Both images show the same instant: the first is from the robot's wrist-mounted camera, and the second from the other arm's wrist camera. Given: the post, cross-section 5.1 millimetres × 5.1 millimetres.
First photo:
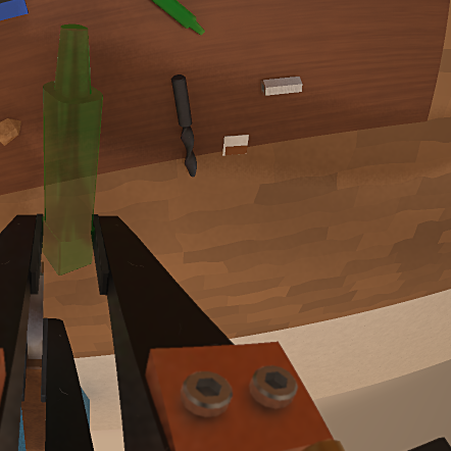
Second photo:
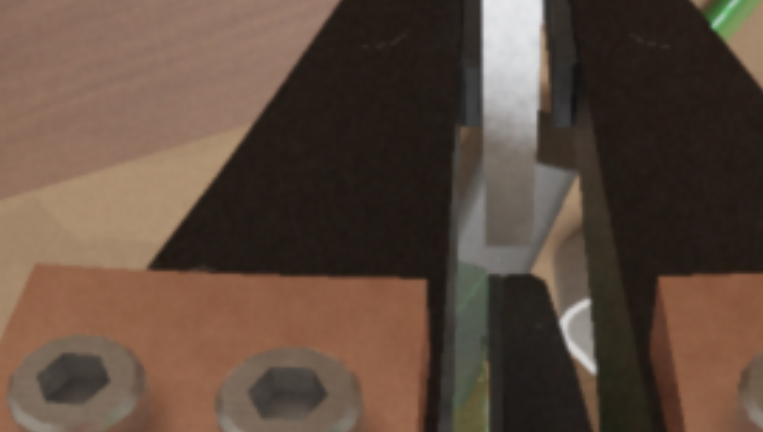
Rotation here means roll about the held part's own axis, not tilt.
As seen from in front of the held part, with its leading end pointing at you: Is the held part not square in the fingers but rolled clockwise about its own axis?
yes
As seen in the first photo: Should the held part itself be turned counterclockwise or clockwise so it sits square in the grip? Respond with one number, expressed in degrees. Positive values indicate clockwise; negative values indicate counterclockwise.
28
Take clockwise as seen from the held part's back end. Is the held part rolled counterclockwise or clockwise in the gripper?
counterclockwise
